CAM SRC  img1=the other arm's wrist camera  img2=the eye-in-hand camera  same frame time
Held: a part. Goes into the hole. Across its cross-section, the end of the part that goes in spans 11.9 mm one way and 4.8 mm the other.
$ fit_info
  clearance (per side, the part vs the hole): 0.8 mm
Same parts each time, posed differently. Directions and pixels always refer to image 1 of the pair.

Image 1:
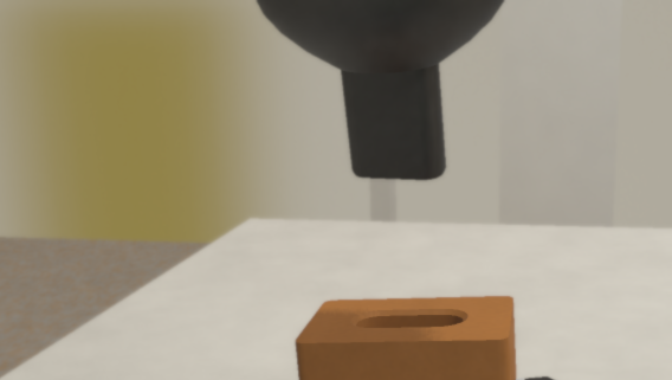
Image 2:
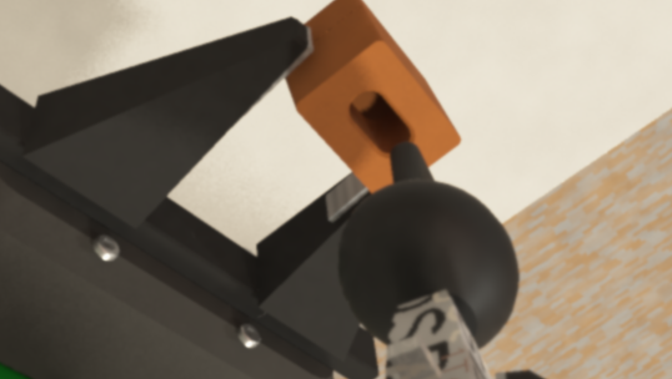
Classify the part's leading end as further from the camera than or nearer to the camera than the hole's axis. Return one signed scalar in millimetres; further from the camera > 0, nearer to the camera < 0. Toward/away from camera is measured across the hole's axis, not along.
1.6
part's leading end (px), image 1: (399, 172)
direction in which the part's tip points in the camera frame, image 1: [0.09, 0.90, 0.44]
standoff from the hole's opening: 18.3 mm

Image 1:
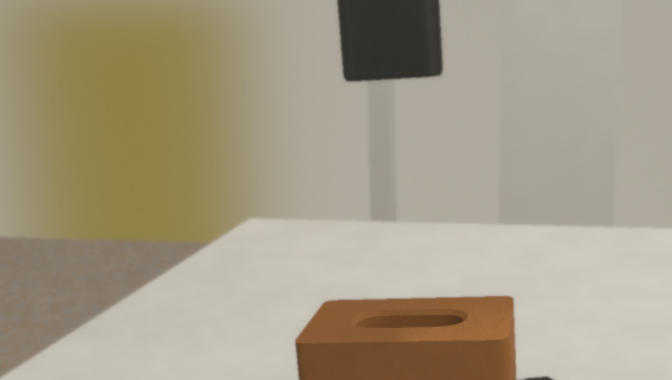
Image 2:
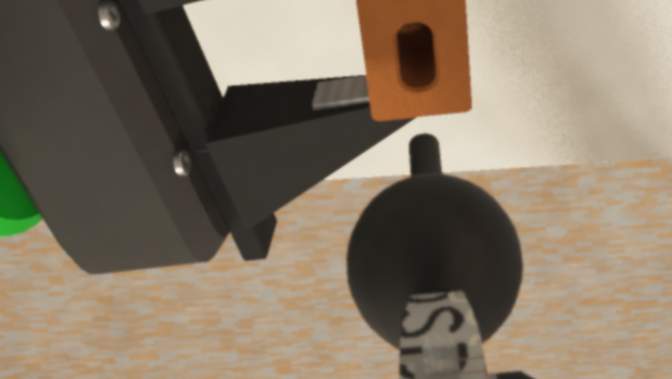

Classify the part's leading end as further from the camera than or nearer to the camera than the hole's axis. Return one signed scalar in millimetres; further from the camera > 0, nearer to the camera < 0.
0.0
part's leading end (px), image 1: (393, 78)
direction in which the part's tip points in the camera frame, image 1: [0.07, 0.97, 0.25]
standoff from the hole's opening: 29.8 mm

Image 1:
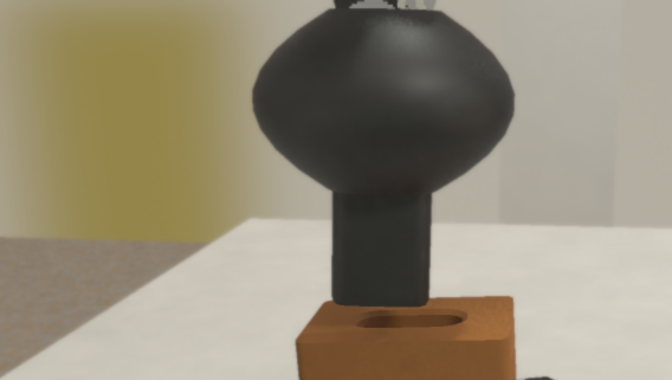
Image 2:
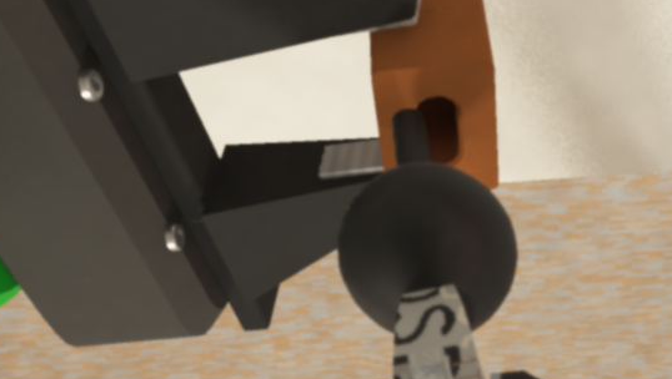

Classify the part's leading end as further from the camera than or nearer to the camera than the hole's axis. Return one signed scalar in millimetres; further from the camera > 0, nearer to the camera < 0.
-3.5
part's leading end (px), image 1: (380, 301)
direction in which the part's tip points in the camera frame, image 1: [-0.02, 0.97, 0.23]
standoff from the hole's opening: 3.4 mm

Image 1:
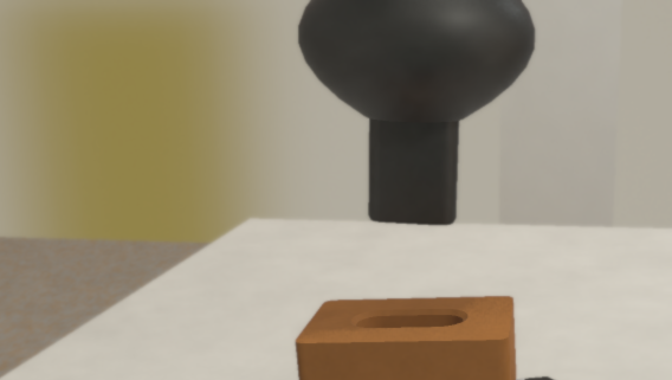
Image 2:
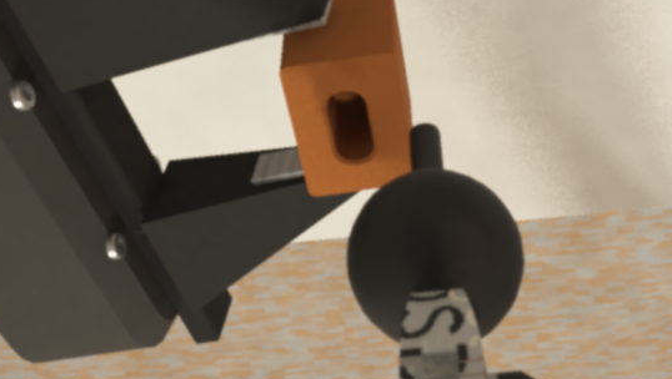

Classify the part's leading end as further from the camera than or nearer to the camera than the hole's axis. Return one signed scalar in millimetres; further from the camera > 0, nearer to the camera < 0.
12.0
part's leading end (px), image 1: (412, 220)
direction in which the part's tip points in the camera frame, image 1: [-0.02, 0.96, 0.27]
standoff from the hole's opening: 10.1 mm

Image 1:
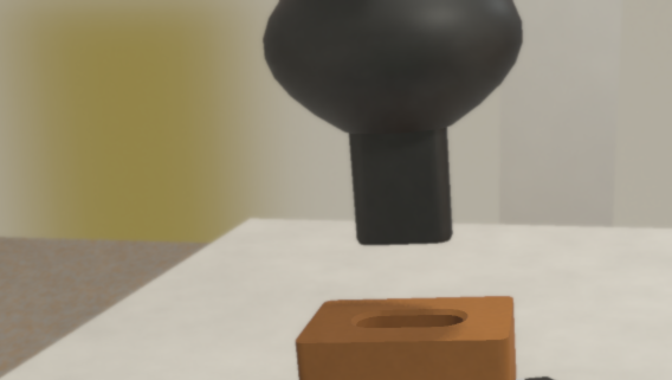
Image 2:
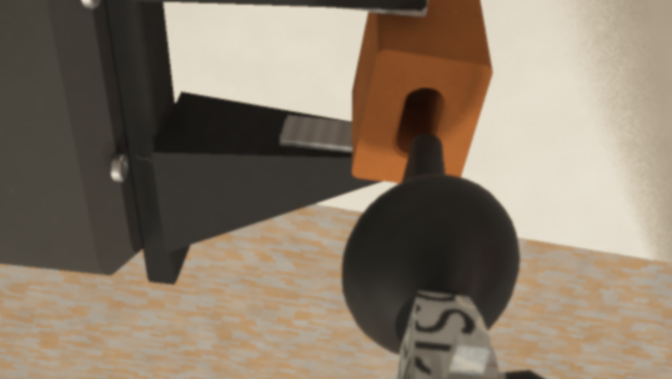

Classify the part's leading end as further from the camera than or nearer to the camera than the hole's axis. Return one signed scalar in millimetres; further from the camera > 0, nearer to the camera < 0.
-0.3
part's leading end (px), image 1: (404, 240)
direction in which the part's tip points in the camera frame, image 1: [0.06, 0.97, 0.25]
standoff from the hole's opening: 10.1 mm
